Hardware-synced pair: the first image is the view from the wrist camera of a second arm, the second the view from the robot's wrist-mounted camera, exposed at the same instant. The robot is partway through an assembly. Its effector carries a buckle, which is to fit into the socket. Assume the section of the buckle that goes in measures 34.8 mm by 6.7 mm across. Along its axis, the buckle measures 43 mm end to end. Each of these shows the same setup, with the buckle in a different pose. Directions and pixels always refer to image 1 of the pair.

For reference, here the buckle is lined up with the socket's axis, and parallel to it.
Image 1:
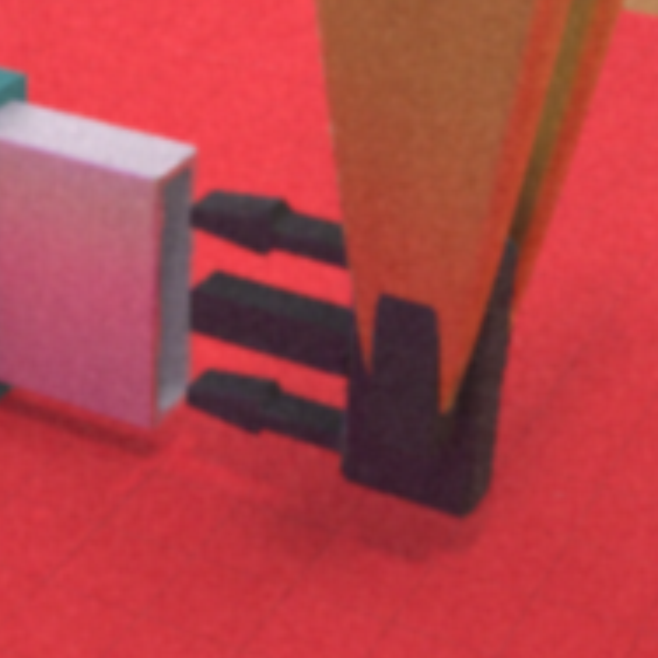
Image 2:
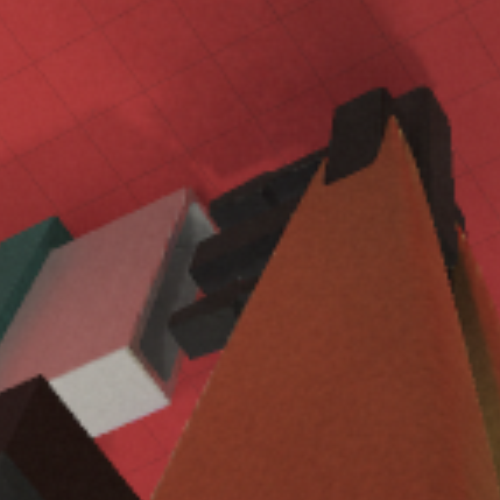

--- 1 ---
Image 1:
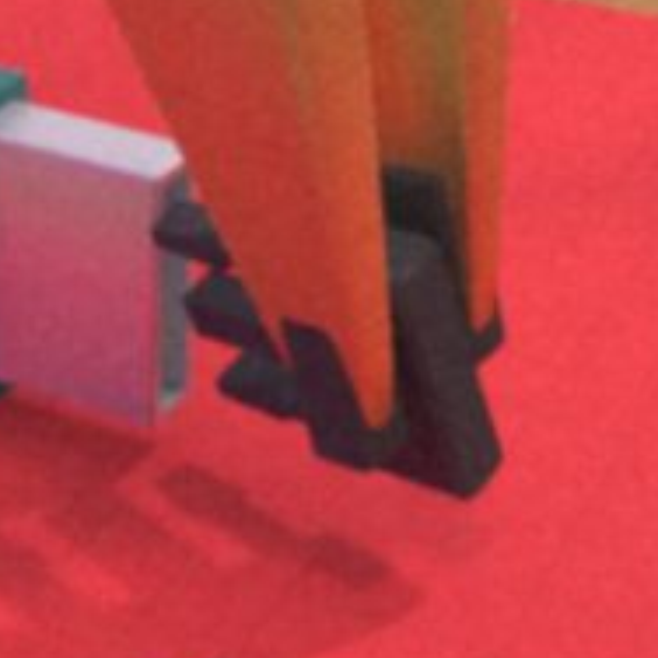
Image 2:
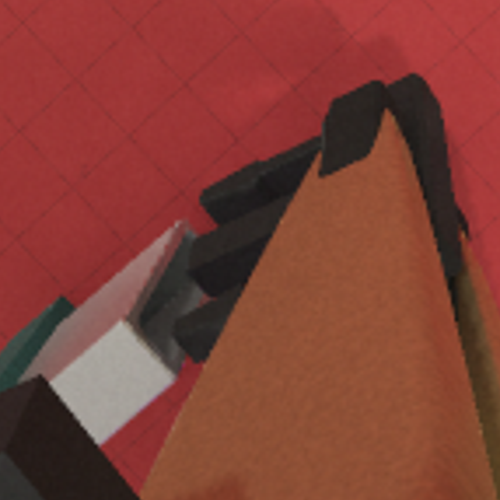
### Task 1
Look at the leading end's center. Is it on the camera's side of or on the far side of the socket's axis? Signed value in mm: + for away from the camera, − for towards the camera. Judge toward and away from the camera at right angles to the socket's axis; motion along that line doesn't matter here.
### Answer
0

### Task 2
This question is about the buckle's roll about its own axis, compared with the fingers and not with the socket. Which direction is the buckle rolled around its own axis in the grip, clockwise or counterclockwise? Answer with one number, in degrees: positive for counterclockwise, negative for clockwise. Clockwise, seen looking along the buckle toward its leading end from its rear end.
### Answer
8

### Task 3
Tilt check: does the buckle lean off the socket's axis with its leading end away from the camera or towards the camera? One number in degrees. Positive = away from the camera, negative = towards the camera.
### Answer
16

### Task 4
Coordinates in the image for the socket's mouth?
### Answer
(175, 292)

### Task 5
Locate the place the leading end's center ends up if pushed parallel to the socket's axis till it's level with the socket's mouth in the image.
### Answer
(175, 293)

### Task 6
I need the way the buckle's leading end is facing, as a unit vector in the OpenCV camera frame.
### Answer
[-0.74, -0.22, 0.63]

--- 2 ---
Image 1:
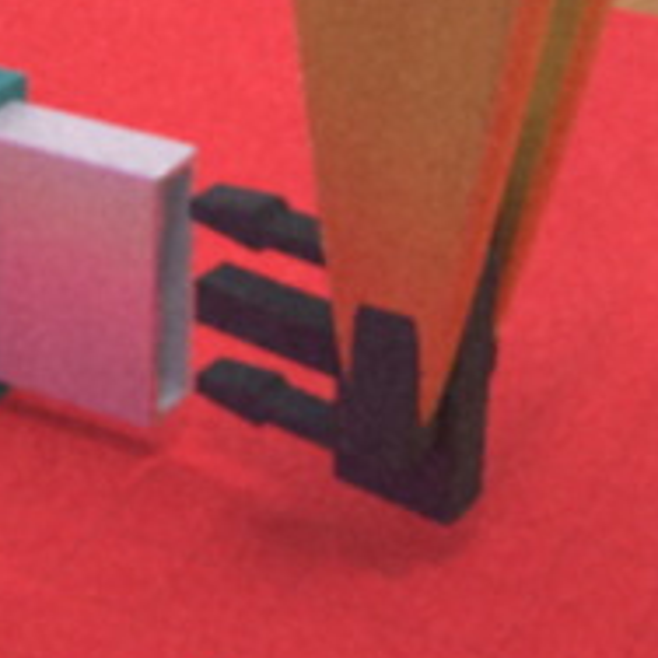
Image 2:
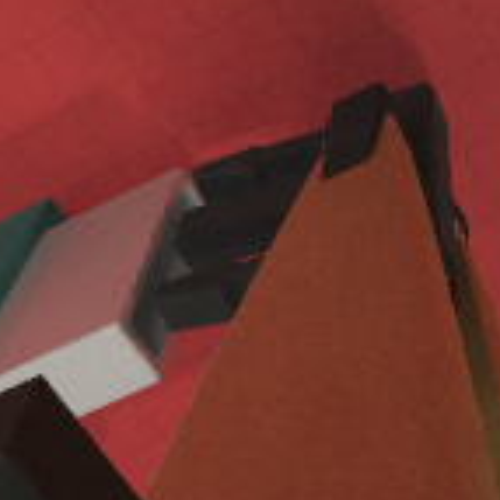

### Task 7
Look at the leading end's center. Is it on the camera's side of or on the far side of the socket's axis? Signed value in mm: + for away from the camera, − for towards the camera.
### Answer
2

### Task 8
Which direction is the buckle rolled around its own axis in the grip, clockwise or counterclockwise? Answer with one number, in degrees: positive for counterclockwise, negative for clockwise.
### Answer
3

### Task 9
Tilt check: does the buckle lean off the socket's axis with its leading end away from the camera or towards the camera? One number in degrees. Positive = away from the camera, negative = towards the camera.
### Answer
8

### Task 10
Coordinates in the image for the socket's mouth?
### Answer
(175, 292)

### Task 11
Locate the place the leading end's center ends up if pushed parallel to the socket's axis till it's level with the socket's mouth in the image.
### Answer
(183, 283)

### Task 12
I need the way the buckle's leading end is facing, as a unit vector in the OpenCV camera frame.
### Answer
[-0.79, -0.32, 0.52]
